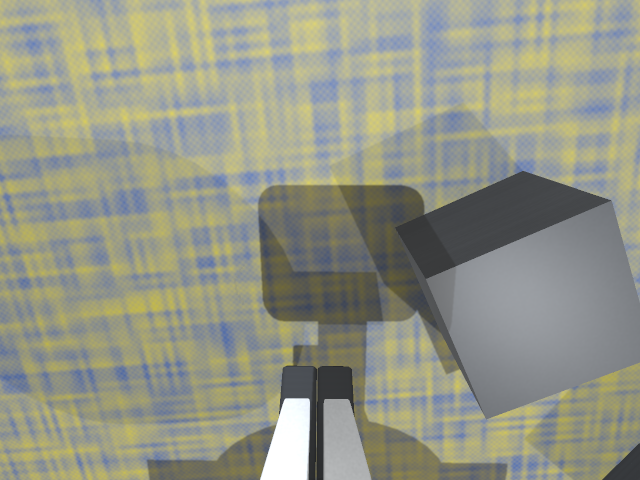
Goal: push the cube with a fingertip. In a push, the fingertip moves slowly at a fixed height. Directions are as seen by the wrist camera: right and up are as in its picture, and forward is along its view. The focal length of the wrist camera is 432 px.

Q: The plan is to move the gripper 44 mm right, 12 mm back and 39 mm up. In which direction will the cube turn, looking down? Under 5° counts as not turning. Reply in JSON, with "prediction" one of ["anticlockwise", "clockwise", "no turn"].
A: {"prediction": "clockwise"}

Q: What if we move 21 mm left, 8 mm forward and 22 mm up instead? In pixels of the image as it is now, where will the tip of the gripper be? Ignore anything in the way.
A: (244, 288)

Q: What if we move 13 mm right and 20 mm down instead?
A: (365, 448)

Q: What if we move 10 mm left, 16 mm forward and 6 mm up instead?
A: (286, 338)

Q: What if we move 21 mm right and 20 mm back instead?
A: (411, 403)
